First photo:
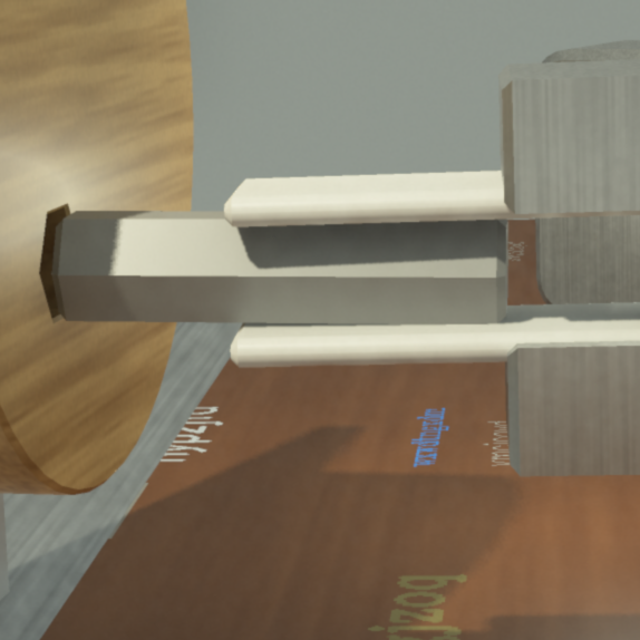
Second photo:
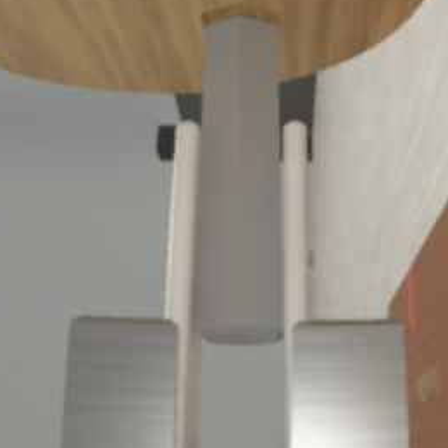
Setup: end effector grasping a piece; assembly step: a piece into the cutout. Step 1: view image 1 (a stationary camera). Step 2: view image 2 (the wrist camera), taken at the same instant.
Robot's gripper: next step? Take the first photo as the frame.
Swing the piece's tail end 6.6 degrees closer to the camera, pivoting on its tip. Move the piece 1 mm farther from the camera. Then guide it straight in.

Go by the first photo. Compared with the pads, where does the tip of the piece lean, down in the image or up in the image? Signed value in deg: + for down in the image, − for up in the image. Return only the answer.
-1.5

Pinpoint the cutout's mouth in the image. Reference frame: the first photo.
x=60, y=262

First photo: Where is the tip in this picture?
x=62, y=265

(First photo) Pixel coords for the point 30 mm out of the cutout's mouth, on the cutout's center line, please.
x=332, y=262

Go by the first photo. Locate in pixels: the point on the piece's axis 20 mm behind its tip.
x=247, y=266

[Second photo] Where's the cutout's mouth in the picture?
x=240, y=23

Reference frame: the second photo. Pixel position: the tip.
x=241, y=32

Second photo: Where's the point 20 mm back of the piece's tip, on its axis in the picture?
x=241, y=151

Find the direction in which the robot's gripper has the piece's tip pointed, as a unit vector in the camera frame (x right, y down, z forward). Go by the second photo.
[-0.03, -0.89, 0.46]

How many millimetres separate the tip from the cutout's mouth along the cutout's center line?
1 mm

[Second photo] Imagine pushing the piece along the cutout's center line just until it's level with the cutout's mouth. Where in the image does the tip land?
x=241, y=28

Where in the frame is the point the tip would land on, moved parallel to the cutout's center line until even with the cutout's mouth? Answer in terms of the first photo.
x=56, y=265

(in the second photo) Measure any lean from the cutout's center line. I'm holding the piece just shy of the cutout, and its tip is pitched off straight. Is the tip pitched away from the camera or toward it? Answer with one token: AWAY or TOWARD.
AWAY
